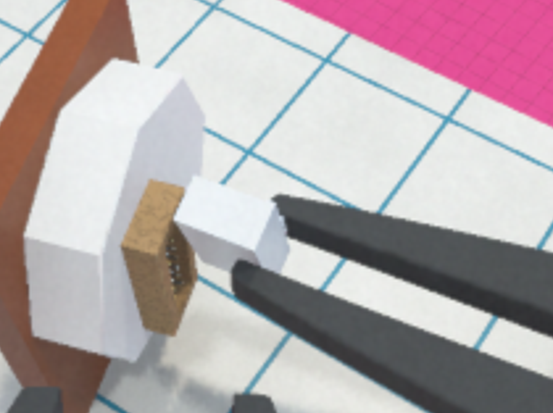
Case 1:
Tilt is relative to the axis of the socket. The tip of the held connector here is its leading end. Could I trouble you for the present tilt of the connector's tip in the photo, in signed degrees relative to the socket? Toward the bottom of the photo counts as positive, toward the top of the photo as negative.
-6.8°
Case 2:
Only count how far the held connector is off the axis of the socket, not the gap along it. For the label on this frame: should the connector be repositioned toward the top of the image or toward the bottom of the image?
Bottom
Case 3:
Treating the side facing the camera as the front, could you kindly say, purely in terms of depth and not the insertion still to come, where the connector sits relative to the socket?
In front of it
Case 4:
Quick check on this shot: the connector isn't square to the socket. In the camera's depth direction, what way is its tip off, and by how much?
Away from the camera, 3.3°
